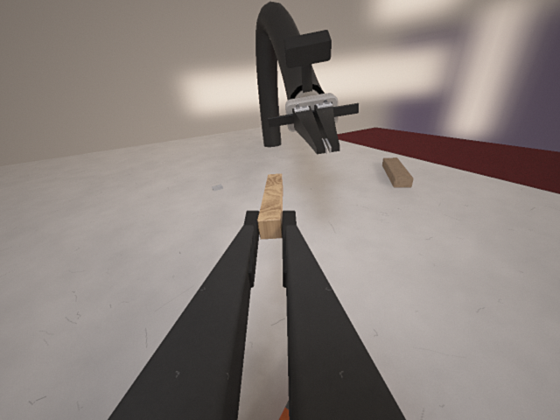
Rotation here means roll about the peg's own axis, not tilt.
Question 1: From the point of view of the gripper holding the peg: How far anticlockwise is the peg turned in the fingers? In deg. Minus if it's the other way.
+4.6
